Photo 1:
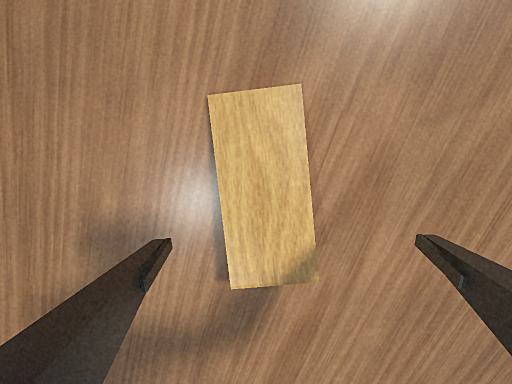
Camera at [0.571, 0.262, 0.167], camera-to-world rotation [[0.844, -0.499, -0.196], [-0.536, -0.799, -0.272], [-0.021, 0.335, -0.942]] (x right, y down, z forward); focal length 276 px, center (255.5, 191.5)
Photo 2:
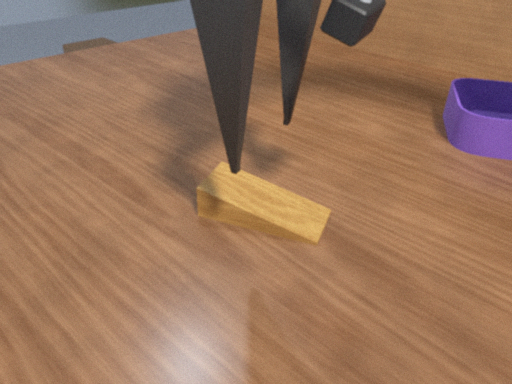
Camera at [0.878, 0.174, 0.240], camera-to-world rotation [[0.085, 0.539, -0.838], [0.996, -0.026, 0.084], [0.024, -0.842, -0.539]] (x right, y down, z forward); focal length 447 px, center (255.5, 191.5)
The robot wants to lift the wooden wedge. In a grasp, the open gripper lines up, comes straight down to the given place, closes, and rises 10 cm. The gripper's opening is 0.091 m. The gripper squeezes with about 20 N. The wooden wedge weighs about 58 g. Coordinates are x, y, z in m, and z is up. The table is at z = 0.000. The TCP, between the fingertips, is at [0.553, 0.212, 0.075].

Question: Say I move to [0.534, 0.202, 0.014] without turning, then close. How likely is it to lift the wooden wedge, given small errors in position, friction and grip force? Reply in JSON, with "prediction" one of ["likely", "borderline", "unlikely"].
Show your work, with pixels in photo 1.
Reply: Open fingertips: [189, 219] and [339, 216]
Their height above the table: 0.014 m
Way in: clear.
The fingers overlap it by 0.008 m from their tips.
Width at the pads: 0.052 m
Once gripped, the pads press on it about 5° from head-on.
Weight: about 58 g
Center of mass: [267, 211], 0.003 m horizontally from the middle of where it's gripped
The pads can hold that.
Answer: {"prediction": "likely"}
